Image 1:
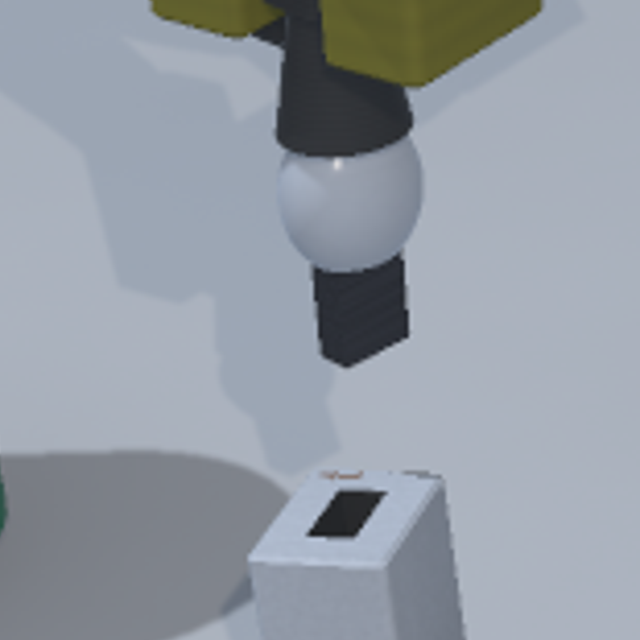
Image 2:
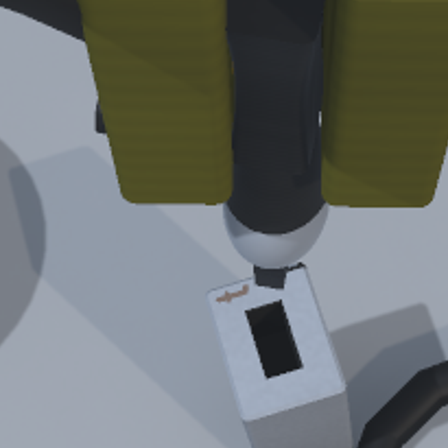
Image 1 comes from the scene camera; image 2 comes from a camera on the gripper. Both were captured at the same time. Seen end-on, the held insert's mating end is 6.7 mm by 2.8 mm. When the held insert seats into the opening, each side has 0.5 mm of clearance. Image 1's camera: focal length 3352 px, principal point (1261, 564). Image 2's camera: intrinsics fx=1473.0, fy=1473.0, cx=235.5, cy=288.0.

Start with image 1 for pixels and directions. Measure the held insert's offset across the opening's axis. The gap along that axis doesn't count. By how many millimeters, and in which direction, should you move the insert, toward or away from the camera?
2.0 mm toward the camera

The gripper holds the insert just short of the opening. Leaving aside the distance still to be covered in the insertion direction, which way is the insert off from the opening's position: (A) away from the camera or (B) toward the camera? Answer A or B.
A

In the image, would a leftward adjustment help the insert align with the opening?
Yes

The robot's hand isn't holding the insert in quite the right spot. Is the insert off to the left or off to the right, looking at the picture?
It's off to the right.

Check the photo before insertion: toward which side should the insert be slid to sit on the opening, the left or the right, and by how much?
The left, 3.3 mm

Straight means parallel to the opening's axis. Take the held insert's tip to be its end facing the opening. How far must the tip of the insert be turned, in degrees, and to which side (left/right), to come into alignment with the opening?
3 degrees, right

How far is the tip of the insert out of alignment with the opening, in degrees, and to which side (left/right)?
3 degrees, left

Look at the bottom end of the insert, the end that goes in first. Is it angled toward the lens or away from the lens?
away

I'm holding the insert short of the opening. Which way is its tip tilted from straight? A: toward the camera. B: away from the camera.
B

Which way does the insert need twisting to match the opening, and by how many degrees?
Counterclockwise, 28°

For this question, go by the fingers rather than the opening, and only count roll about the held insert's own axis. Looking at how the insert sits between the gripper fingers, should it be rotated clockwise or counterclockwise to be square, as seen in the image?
Counterclockwise
